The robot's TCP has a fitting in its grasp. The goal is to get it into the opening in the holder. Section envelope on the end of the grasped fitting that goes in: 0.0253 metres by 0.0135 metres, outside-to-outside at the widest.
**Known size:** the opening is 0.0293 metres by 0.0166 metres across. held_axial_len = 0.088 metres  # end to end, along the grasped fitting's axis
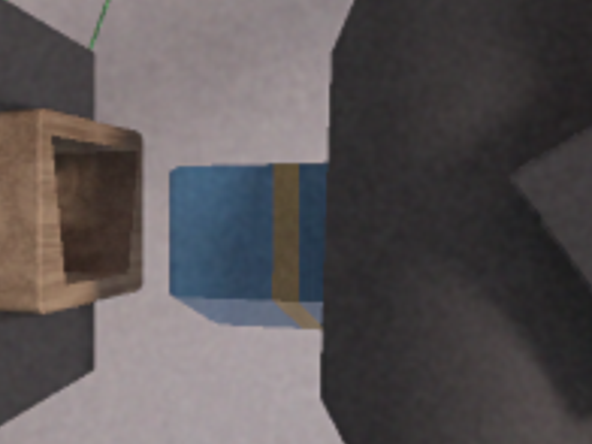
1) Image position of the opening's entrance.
[99, 211]

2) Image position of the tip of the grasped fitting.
[195, 254]

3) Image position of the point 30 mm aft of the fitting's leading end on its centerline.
[481, 258]

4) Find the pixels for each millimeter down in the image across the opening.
8.2

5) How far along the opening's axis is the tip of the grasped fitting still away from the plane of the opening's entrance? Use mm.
12 mm

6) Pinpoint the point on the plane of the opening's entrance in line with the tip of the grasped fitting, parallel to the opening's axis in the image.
[98, 252]

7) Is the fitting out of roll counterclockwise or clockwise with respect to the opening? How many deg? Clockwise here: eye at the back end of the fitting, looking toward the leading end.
clockwise, 15°

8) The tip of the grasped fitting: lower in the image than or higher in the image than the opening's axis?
lower

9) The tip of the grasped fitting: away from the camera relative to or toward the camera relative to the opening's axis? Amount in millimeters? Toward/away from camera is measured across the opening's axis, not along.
0 mm
